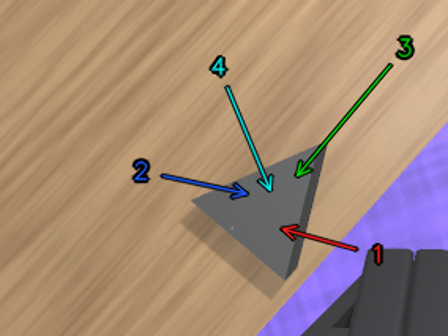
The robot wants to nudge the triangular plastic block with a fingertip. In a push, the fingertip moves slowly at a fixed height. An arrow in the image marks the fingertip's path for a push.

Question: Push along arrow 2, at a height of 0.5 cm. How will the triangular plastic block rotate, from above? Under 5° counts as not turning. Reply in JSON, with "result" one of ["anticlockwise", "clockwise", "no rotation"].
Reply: {"result": "anticlockwise"}
